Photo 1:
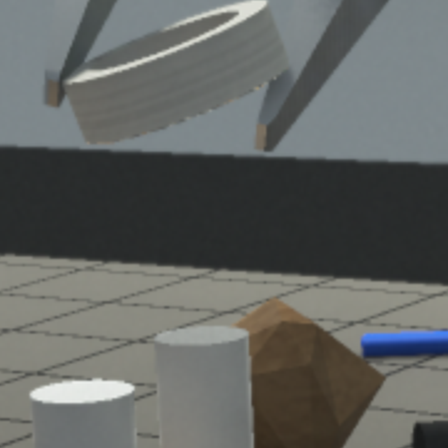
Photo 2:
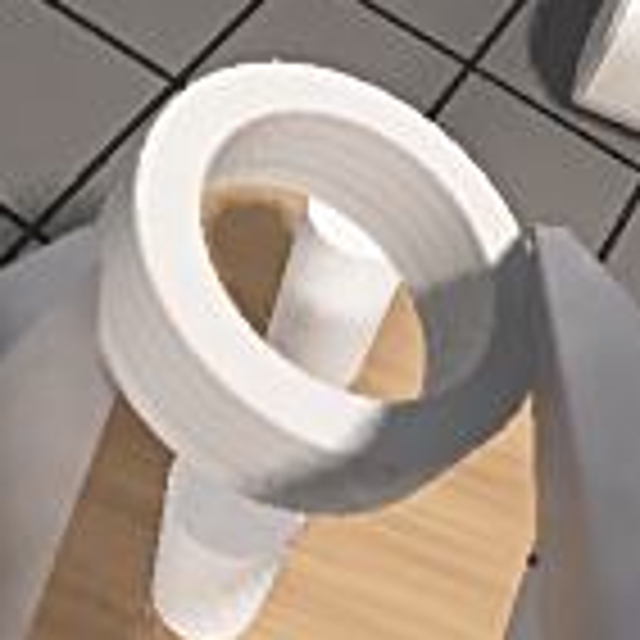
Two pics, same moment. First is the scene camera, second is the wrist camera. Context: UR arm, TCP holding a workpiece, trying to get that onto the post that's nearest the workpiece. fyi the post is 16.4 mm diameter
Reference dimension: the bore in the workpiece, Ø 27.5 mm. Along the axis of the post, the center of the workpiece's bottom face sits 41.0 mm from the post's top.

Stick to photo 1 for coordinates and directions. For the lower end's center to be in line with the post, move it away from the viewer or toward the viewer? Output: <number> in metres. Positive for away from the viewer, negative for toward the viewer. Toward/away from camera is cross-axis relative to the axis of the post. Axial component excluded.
0.001

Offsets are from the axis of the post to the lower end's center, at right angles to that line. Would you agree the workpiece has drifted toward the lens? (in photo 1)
Yes

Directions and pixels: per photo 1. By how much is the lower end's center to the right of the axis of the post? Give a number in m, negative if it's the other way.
0.000

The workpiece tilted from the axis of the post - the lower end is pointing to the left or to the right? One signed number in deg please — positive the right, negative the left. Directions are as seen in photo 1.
18

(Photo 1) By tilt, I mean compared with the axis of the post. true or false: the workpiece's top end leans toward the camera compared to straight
true
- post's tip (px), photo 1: [201, 335]
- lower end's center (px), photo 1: [188, 102]
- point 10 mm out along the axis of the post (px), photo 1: [198, 278]
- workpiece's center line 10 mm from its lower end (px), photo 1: [167, 48]
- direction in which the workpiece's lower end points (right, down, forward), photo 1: [0.35, 0.92, 0.17]
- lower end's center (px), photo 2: [291, 314]
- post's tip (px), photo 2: [238, 490]
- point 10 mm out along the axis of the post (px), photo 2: [248, 459]
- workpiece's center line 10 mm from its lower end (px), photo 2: [346, 256]
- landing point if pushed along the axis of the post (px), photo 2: [239, 478]
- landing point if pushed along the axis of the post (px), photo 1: [200, 337]

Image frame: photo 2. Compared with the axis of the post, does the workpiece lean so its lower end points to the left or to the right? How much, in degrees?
left, 16°
